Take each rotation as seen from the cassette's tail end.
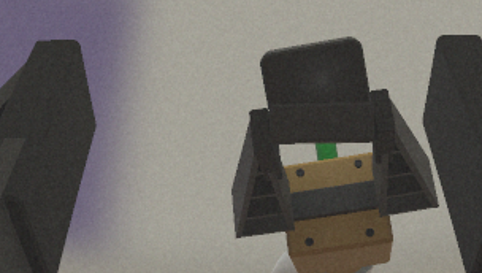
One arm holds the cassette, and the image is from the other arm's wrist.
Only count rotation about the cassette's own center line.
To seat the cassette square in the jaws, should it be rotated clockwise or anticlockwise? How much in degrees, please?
8° clockwise
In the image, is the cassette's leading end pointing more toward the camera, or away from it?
toward
